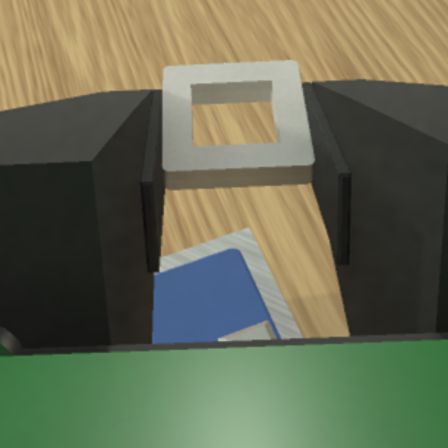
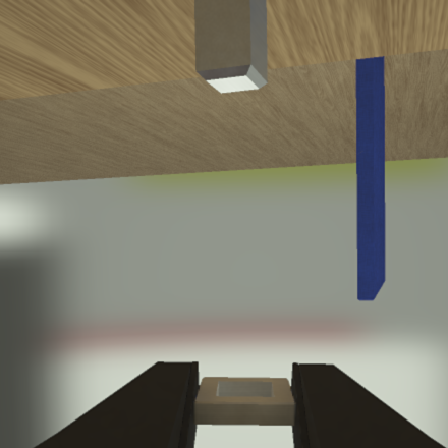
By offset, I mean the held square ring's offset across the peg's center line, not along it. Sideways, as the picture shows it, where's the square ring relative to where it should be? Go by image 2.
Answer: Too far right
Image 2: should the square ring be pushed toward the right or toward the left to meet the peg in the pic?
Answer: toward the left
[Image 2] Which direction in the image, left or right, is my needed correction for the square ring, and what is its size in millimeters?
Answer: Left, 1 mm
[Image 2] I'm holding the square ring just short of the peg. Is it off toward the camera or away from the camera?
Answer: It's off away from the camera.
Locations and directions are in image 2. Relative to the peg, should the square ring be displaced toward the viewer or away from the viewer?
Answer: Toward the viewer
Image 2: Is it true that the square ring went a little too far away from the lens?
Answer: Yes
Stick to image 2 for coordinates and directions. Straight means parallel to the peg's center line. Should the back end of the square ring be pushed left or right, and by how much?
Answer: Right, 2°
